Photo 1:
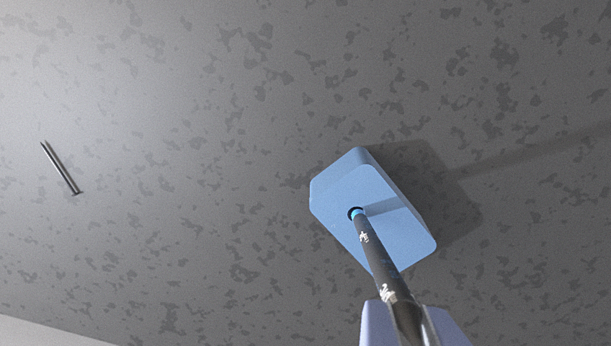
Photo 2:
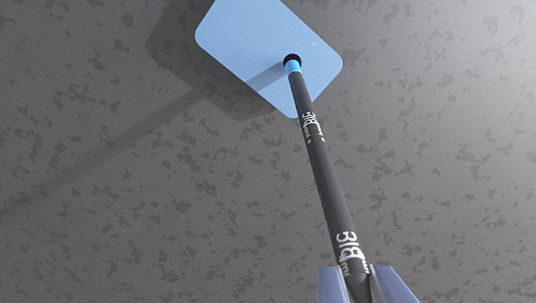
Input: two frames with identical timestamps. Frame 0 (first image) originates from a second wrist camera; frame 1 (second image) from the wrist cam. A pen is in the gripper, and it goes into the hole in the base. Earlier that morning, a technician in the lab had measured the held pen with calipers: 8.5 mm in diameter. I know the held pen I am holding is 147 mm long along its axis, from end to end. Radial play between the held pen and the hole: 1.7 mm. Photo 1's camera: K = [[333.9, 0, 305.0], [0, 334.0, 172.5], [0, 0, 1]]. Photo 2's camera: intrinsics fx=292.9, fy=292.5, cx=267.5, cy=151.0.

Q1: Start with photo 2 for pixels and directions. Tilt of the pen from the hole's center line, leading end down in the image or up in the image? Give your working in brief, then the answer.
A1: Leading end at (291, 65)
50 mm back along its center line: (306, 113)
If it were straight, that would be at (297, 80)
The difference has a component of 34.6 px down in the image
At about 2.1 px/mm, that's 34.6 / 2.1 = 16.5 mm
Its tail end leans asin(16.5 / 50) = 19° that way, so its leading end points up in the image
Answer: Up

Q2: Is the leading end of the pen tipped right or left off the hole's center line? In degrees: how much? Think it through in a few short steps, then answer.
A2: Leading end at (291, 65)
50 mm back along its center line: (306, 113)
If it were straight, that would be at (297, 80)
The difference has a component of 11.2 px right
At about 2.13 px/mm, that's 11.2 / 2.13 = 5.3 mm
Its tail end leans asin(5.3 / 50) = 6° that way, so its leading end points left
Answer: 6 degrees left

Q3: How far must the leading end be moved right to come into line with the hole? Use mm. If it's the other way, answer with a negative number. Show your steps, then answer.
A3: Leading end at (291, 65), hole at (292, 63)
Gap along the axis ≈ 2.9 mm
Pushed straight in, it lands at (291, 65)
Its miss has a component of 0.6 px left
Scale that way ≈ 1.62 px/mm
Offset = 0.6 / 1.62 = 0.4 mm
Answer: 0.4
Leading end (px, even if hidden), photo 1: (357, 215)
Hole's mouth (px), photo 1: (356, 214)
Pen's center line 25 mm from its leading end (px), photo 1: (361, 223)
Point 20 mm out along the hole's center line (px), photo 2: (294, 67)
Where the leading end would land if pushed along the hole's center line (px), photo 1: (357, 213)

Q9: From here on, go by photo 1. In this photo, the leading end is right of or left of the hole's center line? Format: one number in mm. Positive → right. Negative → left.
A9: 0.8
